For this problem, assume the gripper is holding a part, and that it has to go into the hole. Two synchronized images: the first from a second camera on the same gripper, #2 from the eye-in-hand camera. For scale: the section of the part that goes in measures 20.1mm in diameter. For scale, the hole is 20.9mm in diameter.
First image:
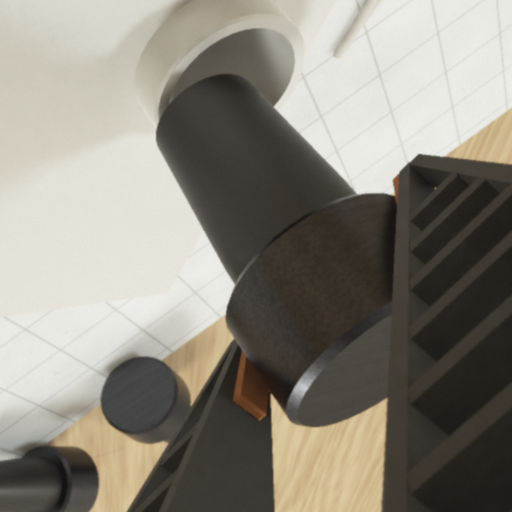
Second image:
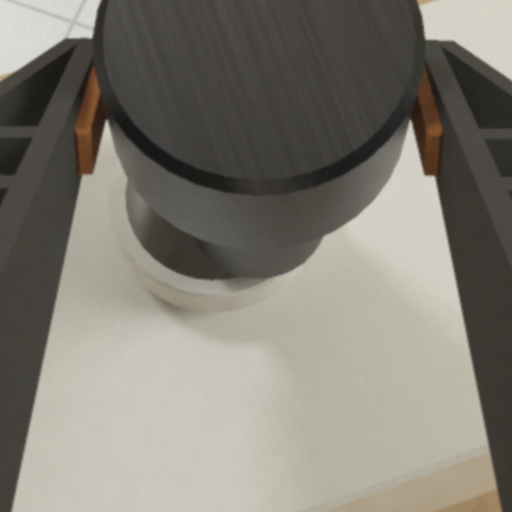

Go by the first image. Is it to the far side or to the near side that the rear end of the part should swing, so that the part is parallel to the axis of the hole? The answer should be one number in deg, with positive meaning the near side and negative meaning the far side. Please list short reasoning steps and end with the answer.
If it were straight, the part would be seen about 54° from end-on
It's seen about 54° from end-on
Its rear end leans 54 - 54 = 0°
So: 0

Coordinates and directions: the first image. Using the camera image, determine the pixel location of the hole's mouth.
(233, 87)

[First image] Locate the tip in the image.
(206, 118)

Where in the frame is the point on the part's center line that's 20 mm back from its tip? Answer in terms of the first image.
(279, 217)

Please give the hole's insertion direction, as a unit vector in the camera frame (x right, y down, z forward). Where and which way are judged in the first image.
[-0.55, -0.74, 0.39]

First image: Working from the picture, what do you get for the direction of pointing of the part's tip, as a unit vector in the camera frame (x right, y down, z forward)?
[-0.55, -0.74, 0.39]

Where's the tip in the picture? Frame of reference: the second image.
(258, 211)

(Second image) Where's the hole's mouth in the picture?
(214, 194)

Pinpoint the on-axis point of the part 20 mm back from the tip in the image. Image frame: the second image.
(258, 146)

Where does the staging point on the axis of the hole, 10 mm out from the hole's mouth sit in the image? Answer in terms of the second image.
(212, 163)

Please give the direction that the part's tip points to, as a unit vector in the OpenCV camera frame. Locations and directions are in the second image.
[-0.01, 0.39, 0.92]

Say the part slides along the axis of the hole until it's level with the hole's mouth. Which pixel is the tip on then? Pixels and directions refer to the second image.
(258, 217)

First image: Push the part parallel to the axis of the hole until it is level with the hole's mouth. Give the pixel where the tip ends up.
(198, 108)
